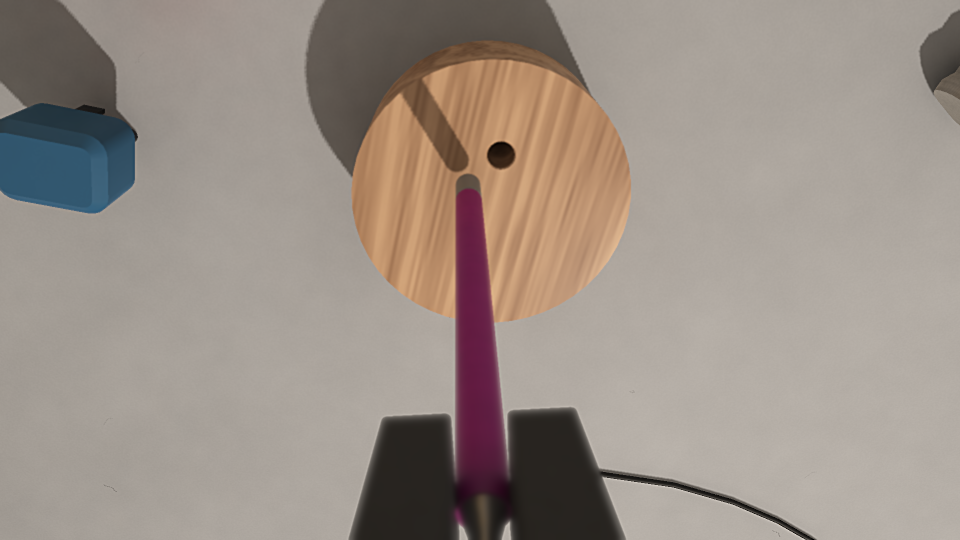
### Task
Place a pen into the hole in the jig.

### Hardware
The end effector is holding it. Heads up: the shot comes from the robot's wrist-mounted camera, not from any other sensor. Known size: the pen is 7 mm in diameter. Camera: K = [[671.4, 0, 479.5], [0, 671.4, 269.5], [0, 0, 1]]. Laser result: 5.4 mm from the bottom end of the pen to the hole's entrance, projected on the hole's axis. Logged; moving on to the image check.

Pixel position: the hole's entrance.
[500, 155]

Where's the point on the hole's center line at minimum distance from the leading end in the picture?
[502, 161]

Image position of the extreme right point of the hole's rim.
[514, 153]

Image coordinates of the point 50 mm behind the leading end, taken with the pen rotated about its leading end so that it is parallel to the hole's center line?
[471, 263]

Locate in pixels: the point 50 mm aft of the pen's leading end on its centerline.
[471, 263]

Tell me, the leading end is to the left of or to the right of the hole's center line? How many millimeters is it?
left, 10.3 mm

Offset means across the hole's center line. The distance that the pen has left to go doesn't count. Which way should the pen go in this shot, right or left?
It should go right.

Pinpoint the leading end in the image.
[467, 184]

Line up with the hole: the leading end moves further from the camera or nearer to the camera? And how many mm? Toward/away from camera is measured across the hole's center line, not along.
nearer, 5.5 mm

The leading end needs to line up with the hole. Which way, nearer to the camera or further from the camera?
nearer

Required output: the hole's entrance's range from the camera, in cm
19.4 cm
